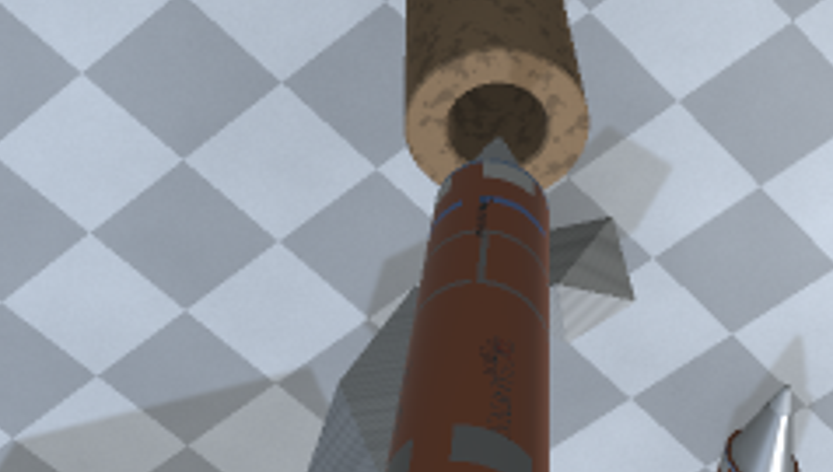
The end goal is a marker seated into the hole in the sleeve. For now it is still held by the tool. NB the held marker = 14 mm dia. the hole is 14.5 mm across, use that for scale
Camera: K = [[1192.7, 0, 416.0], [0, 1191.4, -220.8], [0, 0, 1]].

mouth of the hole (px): x=496, y=128
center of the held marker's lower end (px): x=498, y=142
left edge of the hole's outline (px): x=445, y=132
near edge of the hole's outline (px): x=492, y=84
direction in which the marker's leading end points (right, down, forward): [0.11, -0.16, 0.98]
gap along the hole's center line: 4.4 mm
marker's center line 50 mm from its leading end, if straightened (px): x=530, y=468
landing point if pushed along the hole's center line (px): x=496, y=122

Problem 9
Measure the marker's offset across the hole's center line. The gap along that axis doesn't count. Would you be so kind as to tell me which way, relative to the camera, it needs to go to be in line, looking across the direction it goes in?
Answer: Away from the camera

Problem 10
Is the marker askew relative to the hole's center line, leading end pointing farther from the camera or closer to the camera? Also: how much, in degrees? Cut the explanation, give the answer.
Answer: farther, 12 degrees
